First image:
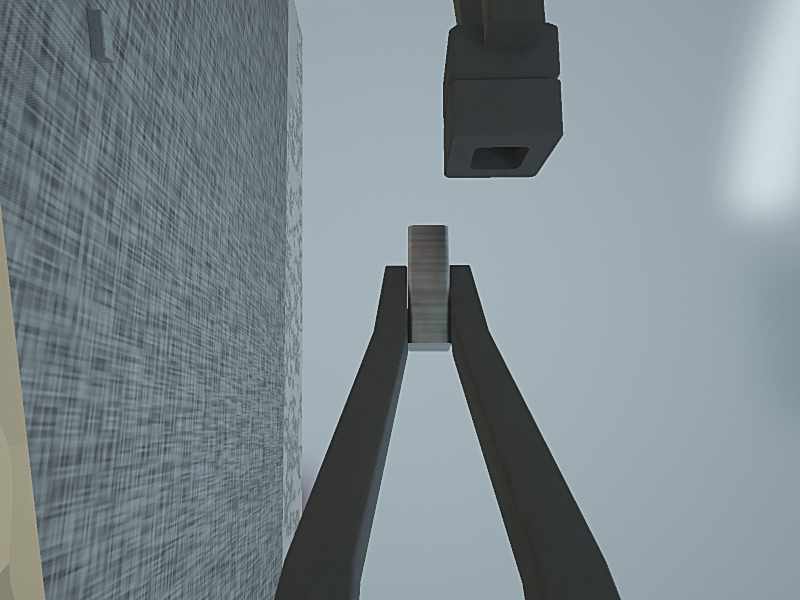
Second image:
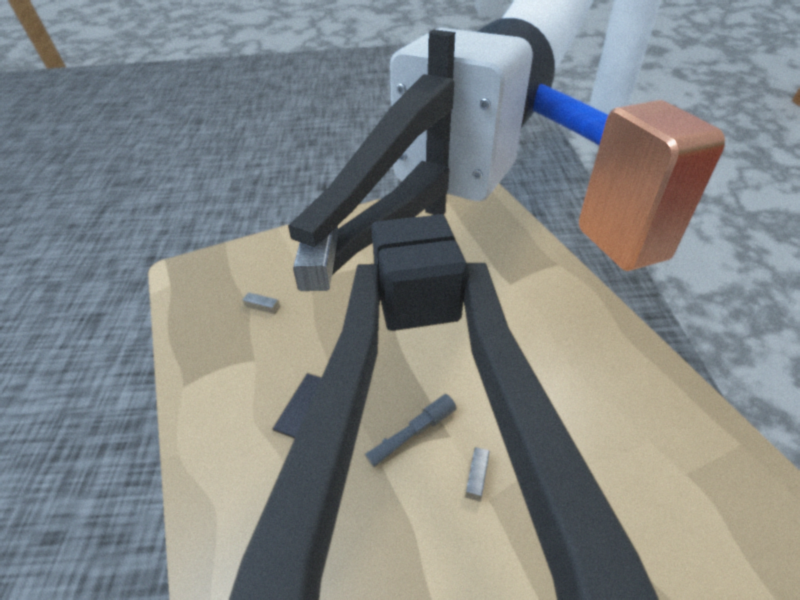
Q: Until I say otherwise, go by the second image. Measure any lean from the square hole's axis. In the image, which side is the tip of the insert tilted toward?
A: Left

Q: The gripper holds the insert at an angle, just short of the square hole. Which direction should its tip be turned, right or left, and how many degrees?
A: Right, 10 degrees

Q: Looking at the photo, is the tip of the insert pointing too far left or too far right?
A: It's pointing too far left.

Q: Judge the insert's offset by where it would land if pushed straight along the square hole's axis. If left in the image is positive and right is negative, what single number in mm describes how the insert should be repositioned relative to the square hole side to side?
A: -30.8 mm

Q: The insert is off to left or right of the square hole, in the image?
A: Left

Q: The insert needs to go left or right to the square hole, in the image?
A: Right

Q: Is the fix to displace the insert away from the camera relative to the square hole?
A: No

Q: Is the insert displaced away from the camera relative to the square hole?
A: Yes

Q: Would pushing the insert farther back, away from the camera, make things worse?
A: Yes
